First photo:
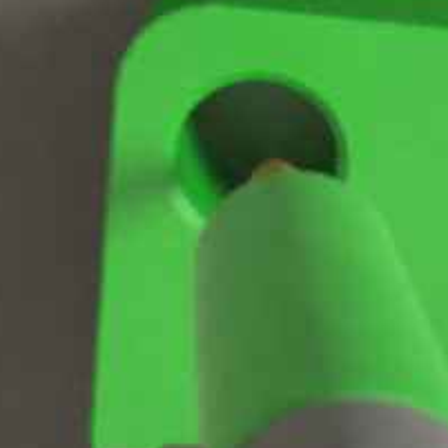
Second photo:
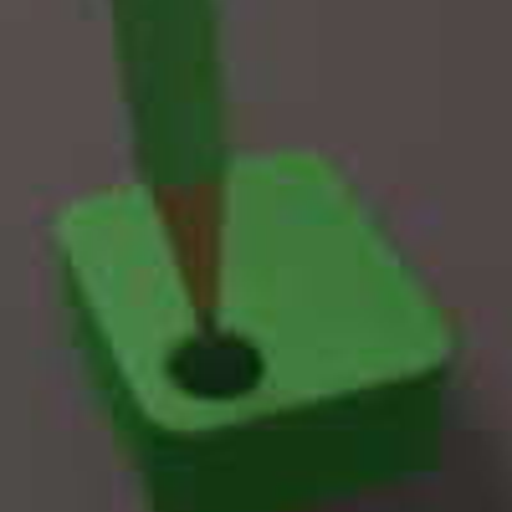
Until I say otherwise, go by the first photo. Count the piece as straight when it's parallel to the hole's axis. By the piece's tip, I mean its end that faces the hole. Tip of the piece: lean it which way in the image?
Right
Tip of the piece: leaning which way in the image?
Left
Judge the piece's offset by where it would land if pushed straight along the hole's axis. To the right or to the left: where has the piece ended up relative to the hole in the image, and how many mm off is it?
To the right, 1.6 mm
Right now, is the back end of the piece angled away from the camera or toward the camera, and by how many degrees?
Toward the camera, 3.7 degrees
